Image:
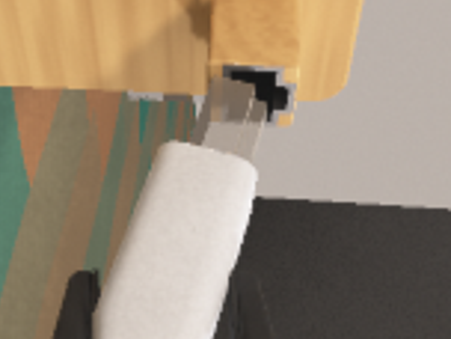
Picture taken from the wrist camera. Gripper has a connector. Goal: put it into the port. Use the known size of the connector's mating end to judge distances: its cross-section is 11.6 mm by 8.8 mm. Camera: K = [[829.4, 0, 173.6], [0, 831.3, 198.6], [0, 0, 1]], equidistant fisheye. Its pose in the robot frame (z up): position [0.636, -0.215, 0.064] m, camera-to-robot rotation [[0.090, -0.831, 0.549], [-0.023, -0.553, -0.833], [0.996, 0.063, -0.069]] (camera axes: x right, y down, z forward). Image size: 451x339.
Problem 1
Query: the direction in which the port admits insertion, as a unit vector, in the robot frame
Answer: [1.00, 0.00, 0.00]
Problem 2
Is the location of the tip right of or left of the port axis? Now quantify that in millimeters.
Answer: left, 2.9 mm
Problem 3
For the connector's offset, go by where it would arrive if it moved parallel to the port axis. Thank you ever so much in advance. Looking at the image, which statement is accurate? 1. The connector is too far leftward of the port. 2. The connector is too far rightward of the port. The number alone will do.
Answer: 1
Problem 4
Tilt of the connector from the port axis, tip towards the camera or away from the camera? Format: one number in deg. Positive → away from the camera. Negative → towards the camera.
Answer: 1
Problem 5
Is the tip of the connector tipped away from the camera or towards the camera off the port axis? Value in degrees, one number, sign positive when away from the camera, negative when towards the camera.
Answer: 1
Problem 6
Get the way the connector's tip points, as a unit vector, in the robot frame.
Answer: [0.98, -0.02, 0.20]
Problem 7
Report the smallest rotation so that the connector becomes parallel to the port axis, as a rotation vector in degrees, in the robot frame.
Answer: [0, 12, 1]
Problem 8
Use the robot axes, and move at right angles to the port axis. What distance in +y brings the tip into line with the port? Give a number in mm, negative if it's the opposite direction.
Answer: 0.0
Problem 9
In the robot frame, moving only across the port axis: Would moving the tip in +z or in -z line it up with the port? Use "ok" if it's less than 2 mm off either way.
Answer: +z
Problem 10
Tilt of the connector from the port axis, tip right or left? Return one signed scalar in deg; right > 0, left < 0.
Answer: 12
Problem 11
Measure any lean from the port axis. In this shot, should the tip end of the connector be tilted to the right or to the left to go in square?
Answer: It should be tilted to the left.
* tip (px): [232, 103]
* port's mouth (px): [251, 96]
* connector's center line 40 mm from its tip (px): [154, 328]
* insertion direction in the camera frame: [0.09, -0.83, 0.55]
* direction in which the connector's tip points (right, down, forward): [0.29, -0.79, 0.54]
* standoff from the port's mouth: 1.7 mm
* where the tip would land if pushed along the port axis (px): [232, 95]
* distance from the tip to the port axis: 2.9 mm
